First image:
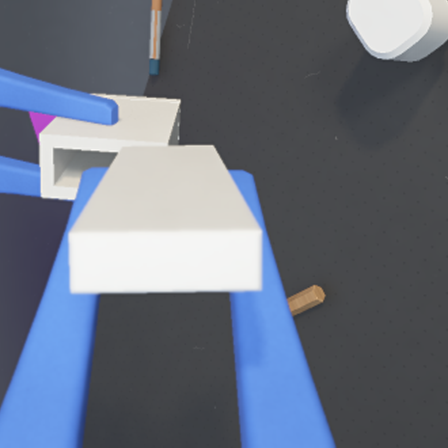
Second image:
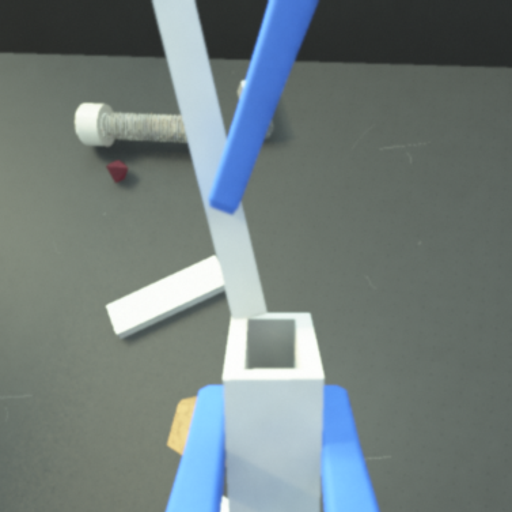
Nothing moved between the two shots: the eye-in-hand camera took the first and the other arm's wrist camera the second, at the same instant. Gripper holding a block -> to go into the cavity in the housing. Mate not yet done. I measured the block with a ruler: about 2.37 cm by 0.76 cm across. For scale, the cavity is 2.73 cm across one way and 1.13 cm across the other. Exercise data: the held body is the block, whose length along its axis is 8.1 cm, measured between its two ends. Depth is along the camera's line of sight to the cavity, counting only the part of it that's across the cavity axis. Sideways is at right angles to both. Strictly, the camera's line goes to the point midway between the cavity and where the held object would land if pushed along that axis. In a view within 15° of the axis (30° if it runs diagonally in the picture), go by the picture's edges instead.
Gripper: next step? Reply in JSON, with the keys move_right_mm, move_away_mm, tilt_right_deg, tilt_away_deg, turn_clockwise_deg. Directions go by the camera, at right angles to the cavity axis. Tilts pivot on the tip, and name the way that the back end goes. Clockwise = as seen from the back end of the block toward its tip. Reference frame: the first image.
{"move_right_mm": -14.9, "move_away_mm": 10.9, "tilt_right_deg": 0, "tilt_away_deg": 13, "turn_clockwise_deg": 4}
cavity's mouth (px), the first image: (102, 170)
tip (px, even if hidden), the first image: (168, 159)
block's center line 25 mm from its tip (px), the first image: (167, 177)
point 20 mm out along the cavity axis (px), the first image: (85, 202)
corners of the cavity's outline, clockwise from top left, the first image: (52, 147), (153, 155), (152, 193), (53, 186)
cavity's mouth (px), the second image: (272, 341)
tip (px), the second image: (248, 305)
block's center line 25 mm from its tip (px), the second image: (223, 200)
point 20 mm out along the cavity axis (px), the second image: (271, 248)
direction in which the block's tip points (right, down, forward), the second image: [0.22, 0.93, 0.28]
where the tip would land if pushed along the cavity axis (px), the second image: (249, 312)
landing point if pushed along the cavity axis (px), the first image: (168, 157)
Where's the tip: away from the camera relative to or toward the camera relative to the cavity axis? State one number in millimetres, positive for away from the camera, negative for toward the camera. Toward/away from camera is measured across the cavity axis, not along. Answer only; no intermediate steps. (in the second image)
18
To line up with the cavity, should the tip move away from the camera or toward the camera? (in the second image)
toward
